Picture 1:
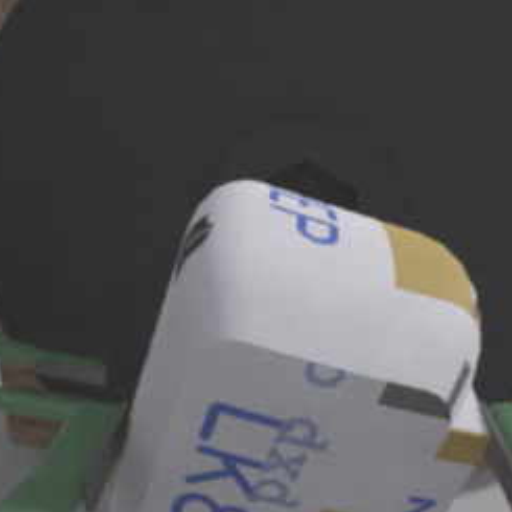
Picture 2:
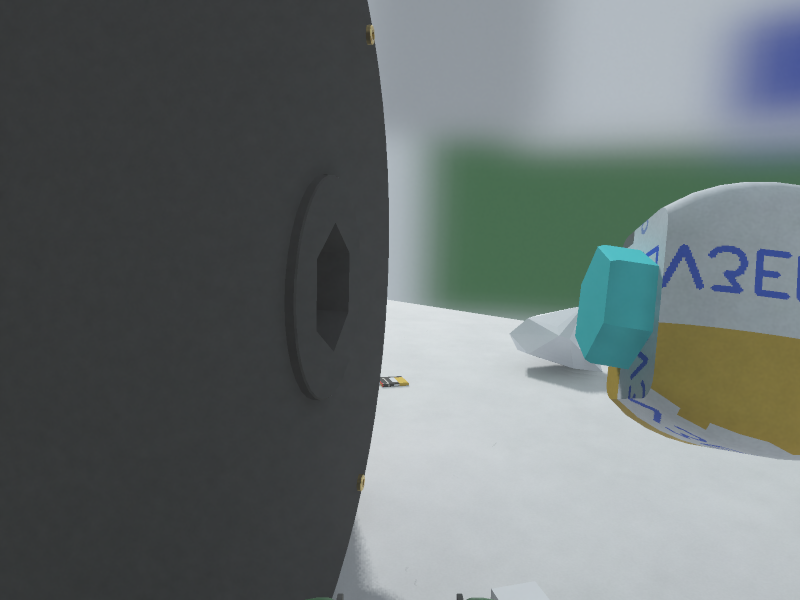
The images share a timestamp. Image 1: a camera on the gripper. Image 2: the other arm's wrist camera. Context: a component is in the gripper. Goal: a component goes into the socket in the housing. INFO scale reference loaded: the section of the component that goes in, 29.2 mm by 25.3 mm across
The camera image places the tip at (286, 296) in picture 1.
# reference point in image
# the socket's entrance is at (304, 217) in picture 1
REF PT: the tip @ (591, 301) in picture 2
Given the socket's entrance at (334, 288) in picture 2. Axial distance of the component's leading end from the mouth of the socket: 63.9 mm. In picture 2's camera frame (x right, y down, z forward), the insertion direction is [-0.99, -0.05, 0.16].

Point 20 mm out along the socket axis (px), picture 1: (301, 236)
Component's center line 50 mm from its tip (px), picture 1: (278, 467)
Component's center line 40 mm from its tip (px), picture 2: (766, 329)
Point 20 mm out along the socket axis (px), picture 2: (410, 292)
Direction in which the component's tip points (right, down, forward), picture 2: [-0.98, -0.16, 0.10]
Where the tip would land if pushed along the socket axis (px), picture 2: (333, 288)
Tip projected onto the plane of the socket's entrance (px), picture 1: (301, 217)
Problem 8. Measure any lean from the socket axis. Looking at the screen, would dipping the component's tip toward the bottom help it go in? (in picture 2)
Yes
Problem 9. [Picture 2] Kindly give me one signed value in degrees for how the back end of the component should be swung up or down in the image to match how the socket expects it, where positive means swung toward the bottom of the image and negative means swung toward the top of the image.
-6°
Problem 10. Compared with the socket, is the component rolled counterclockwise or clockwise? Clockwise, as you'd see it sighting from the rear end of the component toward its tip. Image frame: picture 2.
Clockwise
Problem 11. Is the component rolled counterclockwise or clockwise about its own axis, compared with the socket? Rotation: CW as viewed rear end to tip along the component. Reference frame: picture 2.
Clockwise
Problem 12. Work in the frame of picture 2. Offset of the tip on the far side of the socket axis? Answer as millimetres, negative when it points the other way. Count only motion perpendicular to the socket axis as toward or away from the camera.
-0.9
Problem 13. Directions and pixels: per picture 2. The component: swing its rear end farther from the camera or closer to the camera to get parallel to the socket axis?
Closer
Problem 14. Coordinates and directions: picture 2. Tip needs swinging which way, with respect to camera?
Away from the camera.
